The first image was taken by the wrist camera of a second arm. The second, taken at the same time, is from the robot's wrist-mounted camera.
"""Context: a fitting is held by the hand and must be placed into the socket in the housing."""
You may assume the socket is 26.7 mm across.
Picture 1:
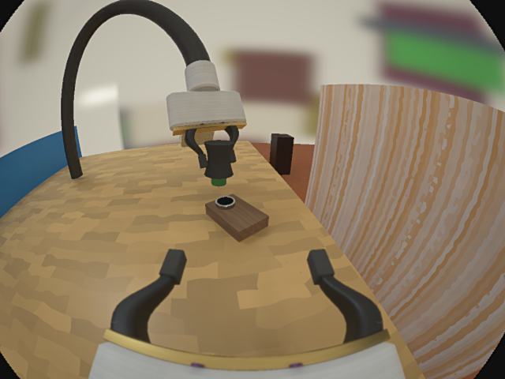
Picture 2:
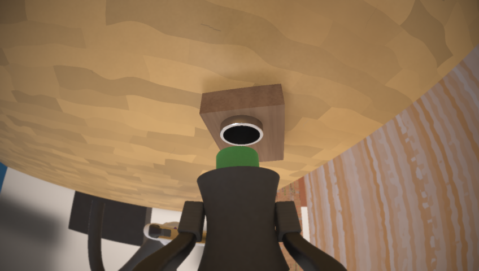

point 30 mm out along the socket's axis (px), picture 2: [241, 175]
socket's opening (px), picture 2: [241, 135]
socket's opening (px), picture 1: [225, 200]
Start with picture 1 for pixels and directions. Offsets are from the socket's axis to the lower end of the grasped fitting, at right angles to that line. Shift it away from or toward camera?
Toward
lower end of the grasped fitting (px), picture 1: [218, 183]
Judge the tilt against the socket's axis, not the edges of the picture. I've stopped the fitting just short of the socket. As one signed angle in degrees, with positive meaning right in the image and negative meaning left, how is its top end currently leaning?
2°
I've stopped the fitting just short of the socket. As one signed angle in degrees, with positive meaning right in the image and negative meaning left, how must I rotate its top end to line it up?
-2°
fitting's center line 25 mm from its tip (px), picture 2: [239, 197]
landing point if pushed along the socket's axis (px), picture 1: [219, 196]
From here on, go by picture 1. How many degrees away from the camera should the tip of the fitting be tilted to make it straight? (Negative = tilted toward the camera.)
2°
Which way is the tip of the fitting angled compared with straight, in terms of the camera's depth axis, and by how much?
Toward the camera, 2°
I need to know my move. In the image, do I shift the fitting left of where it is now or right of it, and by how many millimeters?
Right of it, 9 mm
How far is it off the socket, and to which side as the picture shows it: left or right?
9 mm to the left
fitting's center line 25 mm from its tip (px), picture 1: [218, 168]
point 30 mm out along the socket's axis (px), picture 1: [224, 183]
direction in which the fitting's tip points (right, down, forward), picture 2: [-0.05, -0.85, 0.53]
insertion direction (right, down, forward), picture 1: [-0.03, 0.89, 0.46]
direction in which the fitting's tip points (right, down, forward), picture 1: [-0.06, 0.90, 0.43]
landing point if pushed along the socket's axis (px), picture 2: [237, 122]
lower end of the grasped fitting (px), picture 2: [237, 155]
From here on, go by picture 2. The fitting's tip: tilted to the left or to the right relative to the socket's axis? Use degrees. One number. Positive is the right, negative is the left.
-3
